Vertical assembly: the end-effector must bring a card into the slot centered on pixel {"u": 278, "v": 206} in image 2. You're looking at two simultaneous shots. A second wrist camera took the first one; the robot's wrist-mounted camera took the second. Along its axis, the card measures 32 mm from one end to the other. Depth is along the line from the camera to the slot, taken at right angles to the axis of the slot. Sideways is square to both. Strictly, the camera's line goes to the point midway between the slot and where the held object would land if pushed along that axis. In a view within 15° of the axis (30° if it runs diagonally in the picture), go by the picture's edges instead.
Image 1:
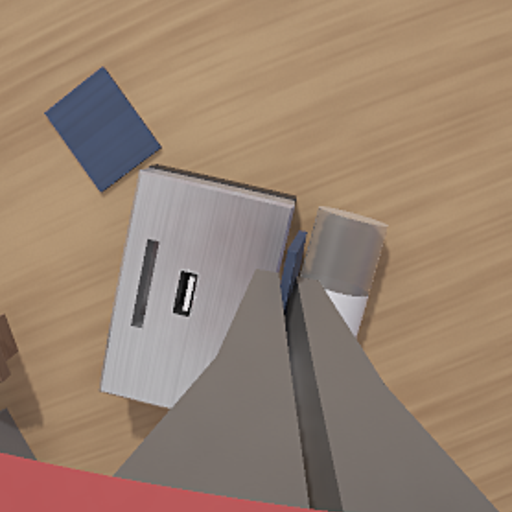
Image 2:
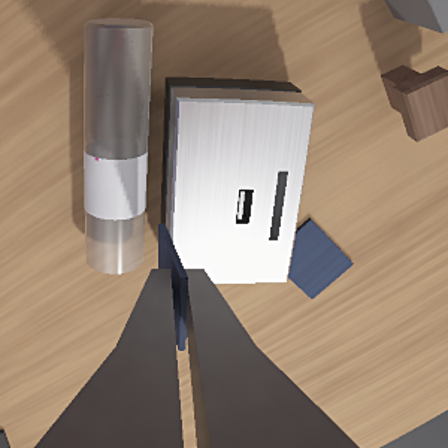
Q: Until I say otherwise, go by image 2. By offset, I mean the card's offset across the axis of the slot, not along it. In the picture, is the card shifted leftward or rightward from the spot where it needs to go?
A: It's shifted leftward.
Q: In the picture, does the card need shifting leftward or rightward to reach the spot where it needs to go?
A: It needs shifting rightward.
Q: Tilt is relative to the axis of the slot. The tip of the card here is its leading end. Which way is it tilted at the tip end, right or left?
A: left
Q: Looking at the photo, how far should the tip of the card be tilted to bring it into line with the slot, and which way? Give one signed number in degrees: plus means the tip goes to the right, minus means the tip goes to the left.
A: 5.3°
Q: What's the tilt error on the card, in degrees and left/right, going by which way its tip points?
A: 5.3° left
